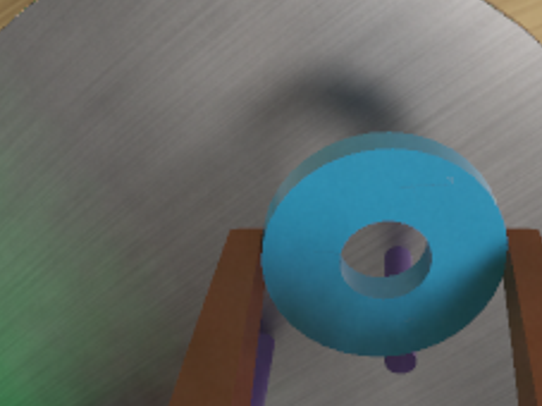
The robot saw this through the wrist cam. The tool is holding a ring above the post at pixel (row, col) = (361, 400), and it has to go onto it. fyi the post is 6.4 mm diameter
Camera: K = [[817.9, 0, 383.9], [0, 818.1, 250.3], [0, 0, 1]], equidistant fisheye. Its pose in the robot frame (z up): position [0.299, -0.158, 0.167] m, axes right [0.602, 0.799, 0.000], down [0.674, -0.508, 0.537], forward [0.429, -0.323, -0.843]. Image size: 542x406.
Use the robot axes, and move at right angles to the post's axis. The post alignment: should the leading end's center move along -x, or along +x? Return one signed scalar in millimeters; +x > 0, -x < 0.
27

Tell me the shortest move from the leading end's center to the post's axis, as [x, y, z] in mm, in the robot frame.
[27.3, -16.2, 0.0]

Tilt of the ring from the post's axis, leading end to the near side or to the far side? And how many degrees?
0°

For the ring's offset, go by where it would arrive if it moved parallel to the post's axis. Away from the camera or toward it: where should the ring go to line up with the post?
Away from it

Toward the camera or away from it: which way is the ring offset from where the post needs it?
Toward

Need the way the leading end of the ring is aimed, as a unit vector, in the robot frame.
[-0.05, -0.07, -1.00]

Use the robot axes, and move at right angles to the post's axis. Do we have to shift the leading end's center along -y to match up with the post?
Yes

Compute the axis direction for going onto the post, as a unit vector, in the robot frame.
[0.00, 0.00, -1.00]

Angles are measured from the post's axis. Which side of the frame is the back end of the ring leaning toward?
Right

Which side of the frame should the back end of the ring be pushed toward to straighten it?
Left
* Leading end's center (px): [382, 240]
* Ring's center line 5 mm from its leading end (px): [385, 256]
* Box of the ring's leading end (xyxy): [263, 131, 499, 333]
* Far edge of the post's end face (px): [400, 373]
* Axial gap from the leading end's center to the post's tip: 5 mm
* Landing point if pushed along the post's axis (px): [382, 225]
